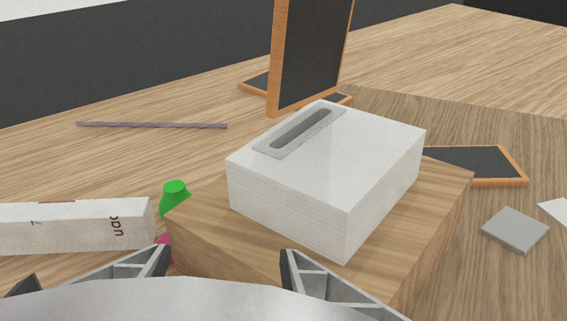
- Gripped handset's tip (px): (302, 102)
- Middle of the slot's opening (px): (302, 126)
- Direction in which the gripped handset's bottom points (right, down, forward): [-0.09, 0.77, 0.63]
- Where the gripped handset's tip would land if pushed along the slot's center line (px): (302, 121)
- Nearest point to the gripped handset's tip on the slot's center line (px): (302, 107)
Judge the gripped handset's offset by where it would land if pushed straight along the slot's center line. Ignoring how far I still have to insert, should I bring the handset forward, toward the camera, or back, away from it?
I should bring it forward.
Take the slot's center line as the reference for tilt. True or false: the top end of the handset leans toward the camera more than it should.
True
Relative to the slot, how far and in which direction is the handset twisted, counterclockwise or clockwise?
It's twisted 9° clockwise.
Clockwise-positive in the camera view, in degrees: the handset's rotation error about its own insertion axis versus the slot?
9°
